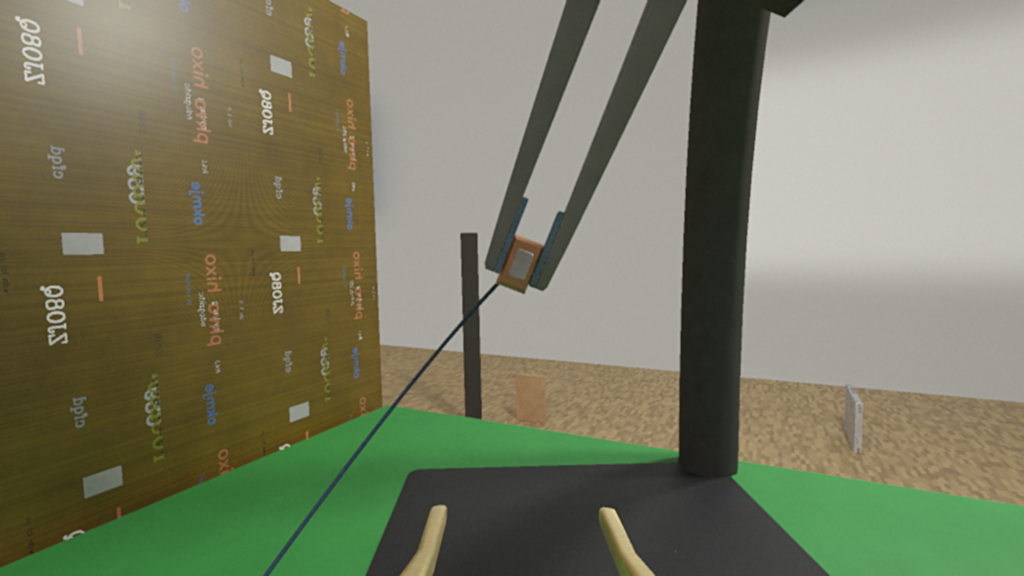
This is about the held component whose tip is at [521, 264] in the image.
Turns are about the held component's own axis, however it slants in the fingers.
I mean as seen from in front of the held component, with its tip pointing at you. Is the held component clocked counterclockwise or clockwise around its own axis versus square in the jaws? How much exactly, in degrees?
0 degrees
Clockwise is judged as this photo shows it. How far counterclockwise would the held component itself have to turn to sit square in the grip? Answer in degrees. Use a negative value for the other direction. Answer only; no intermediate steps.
0
